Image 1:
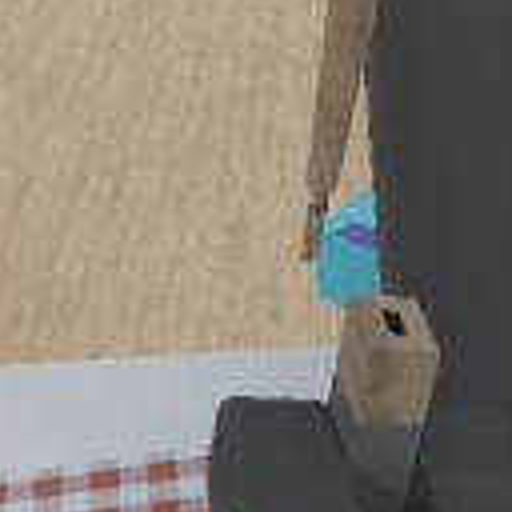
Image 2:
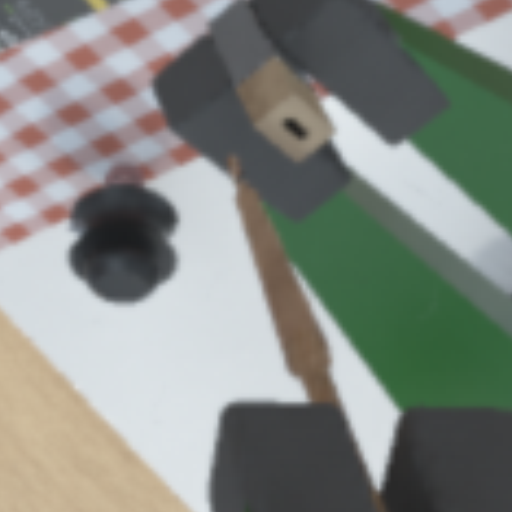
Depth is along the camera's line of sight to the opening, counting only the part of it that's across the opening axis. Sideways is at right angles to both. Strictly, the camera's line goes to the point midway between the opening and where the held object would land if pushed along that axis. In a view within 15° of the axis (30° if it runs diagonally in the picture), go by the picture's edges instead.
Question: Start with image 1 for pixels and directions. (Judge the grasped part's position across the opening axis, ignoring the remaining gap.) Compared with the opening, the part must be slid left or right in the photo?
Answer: Right
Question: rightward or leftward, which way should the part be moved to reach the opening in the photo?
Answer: rightward
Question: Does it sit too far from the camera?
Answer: Yes.
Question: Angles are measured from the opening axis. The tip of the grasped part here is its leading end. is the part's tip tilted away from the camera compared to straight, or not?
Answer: no
